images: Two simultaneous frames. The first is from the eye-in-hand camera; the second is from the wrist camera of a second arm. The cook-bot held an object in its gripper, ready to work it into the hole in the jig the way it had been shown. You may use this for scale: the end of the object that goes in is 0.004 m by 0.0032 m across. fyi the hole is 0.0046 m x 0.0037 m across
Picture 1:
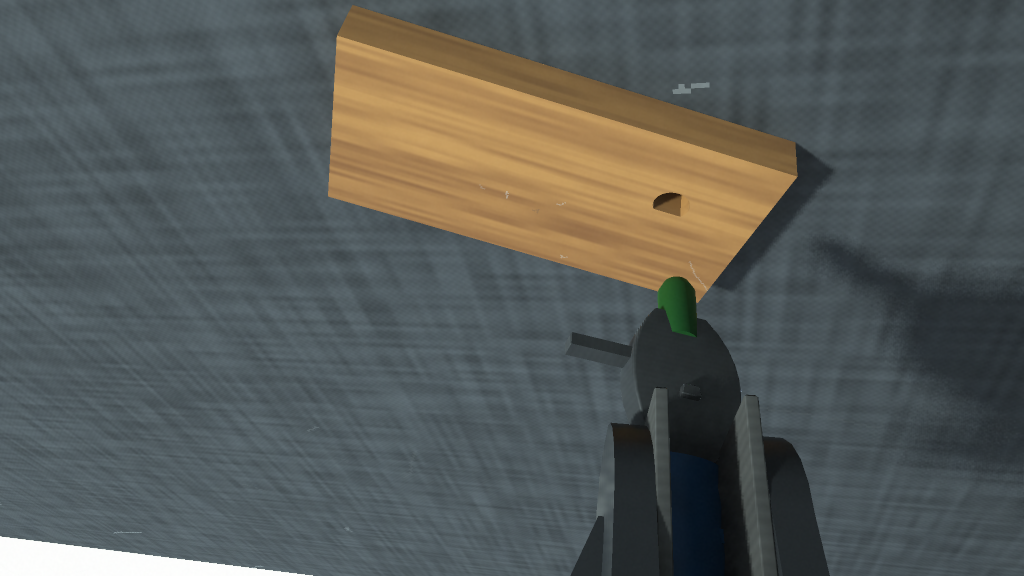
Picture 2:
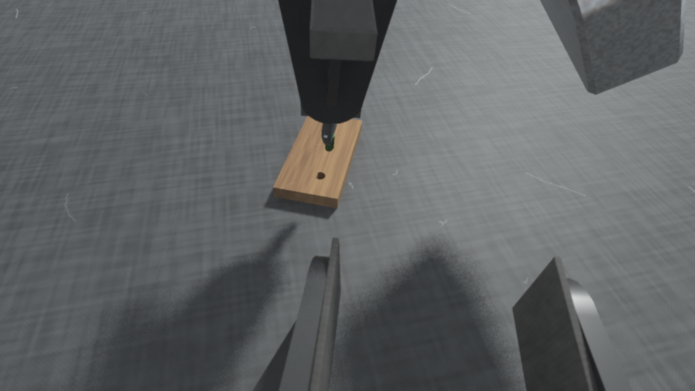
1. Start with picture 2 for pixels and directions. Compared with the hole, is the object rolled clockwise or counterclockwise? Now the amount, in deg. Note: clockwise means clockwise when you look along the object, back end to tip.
1° clockwise
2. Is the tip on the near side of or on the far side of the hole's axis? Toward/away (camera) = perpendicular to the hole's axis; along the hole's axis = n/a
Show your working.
Picture 2: tip at (328, 149), hole at (320, 175)
Picture 1: tip at (676, 284), hole at (671, 205)
Let g be the gap along the axis, d the offset away from picture 2's camera, and s the offset to the right in picture 2
s ≈ 3.7 mm
In picture 2 it looks 10.4 mm out along the axis: 0.72 g + 0.7 d - 0.01 s = 10.4
In picture 1 it looks 1.1 mm across the axis (right is positive): -1.0 d + 0.09 s = 1.1
Solving: g = 15.2 mm, d = -0.8 mm
Answer: Near side
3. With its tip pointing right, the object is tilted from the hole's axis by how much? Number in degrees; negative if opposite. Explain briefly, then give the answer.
Tip at (328, 149)
10 mm back along its center line: (329, 130)
If it were straight, that would be at (328, 128)
The difference has a component of 1.0 px right
At about 2.66 px/mm, that's 1.0 / 2.66 = 0.4 mm
Its back end leans asin(0.4 / 10) = 2° that way, so its tip points left
Answer: -2
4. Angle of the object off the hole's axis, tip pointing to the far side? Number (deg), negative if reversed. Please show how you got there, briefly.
If it were straight, the object would be seen about 50° from end-on
It's seen about 46° from end-on
Its back end leans 50 - 46 = 4° to the near side, so its tip points to the far side
Answer: 4
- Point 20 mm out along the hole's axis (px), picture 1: (662, 338)
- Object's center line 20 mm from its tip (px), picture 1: (682, 450)
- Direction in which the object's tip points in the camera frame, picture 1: [0.10, -0.77, 0.62]
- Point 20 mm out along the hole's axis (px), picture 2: (319, 138)
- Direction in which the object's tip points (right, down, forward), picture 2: [-0.07, 0.63, 0.77]
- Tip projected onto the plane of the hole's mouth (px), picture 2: (328, 176)
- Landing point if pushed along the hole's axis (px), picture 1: (681, 185)
